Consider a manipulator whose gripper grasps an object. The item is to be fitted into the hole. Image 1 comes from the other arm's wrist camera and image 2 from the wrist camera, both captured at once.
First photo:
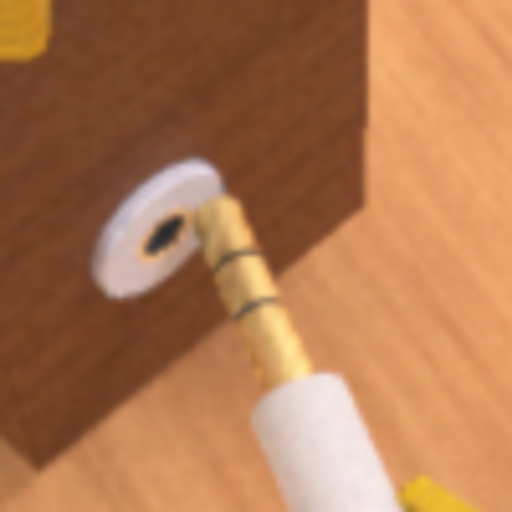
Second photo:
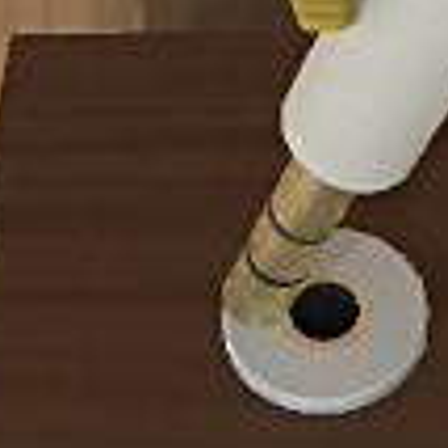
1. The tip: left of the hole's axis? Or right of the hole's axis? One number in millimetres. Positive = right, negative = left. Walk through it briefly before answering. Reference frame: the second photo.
Tip at (251, 303), hole at (324, 311)
Gap along the axis ≈ 1.0 mm
Pushed straight in, it lands at (252, 308)
Its miss has a component of 71.2 px left
Scale that way ≈ 10.27 px/mm
Offset = 71.2 / 10.27 = 6.9 mm
Answer: -6.9
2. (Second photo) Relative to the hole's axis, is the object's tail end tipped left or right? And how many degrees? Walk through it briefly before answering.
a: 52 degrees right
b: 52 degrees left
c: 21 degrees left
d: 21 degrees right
Tip at (251, 303)
30 mm back along its center line: (350, 130)
If it were straight, that would be at (217, 106)
The difference has a component of 128.5 px right
At about 12.01 px/mm, that's 128.5 / 12.01 = 10.7 mm
Its tail end leans asin(10.7 / 30) = 21° that way, so its tip points left
Answer: d
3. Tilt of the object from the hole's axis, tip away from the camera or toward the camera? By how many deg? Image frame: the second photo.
6 degrees away
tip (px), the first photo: (211, 207)
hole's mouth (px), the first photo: (164, 235)
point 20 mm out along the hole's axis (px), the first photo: (272, 338)
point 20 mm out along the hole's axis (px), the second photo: (310, 187)
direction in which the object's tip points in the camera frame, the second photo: [-0.37, 0.49, 0.79]
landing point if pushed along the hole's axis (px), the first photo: (206, 203)
